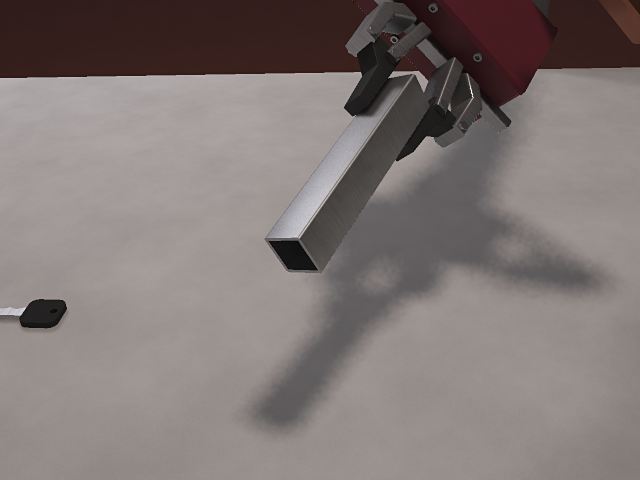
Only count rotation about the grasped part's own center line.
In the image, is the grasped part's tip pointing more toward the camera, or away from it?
toward
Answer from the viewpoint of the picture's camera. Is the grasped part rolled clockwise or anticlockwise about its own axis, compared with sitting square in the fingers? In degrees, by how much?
22° clockwise
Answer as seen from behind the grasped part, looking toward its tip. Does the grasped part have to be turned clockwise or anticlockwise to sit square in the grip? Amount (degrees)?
22° clockwise
